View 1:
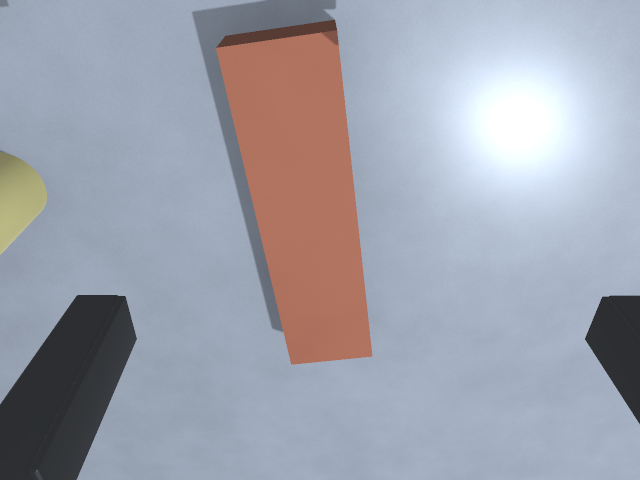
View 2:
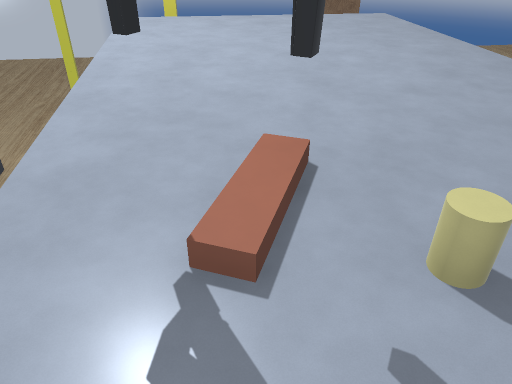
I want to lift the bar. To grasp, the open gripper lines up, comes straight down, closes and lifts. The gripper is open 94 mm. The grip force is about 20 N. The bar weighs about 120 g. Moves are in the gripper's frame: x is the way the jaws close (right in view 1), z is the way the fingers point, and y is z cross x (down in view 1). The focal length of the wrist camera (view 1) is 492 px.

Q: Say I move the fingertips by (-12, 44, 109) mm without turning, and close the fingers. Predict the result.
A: It's held firmly, and lifts cleanly.
